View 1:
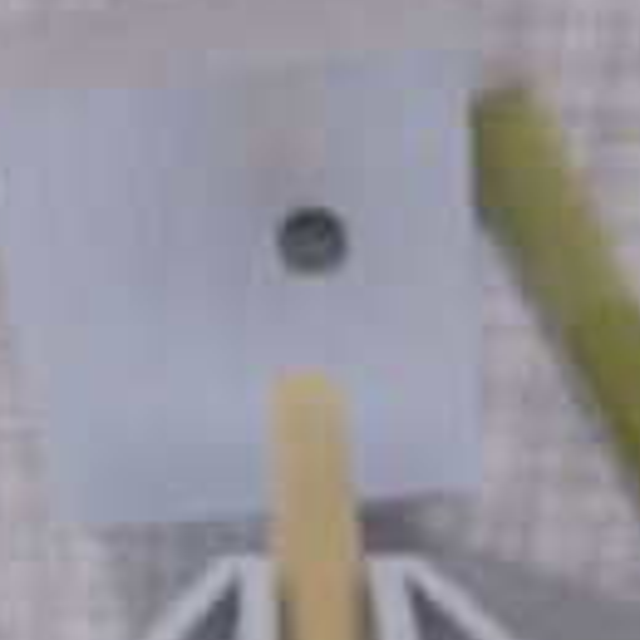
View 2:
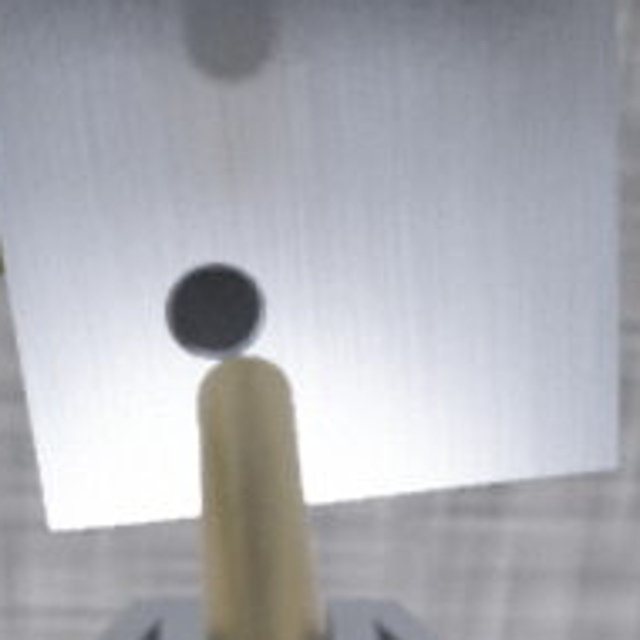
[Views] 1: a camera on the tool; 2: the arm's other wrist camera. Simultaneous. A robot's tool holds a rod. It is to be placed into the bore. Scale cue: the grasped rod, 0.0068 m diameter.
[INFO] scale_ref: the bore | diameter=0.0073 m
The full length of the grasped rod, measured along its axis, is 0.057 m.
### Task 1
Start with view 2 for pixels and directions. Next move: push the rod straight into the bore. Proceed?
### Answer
Not yet. Swing the rod's tail end 3° closer to the camera, pivoting on its tip. Shift the rod 1.9 mm left and 3.7 mm farther from the camera. Then push it straight in.

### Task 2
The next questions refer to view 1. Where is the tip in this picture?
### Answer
(304, 403)

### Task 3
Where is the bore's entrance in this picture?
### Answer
(310, 244)

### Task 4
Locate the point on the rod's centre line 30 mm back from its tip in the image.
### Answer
(318, 582)

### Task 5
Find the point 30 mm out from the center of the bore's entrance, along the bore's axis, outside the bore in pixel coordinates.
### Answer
(327, 380)

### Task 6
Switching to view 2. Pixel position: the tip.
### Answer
(245, 400)

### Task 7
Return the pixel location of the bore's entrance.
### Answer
(215, 312)

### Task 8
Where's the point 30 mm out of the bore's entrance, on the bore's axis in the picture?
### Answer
(219, 468)

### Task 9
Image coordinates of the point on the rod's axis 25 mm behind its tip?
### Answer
(258, 588)

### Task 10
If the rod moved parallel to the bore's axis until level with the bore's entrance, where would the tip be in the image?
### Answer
(237, 267)

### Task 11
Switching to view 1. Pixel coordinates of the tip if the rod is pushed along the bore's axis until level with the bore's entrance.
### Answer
(293, 279)
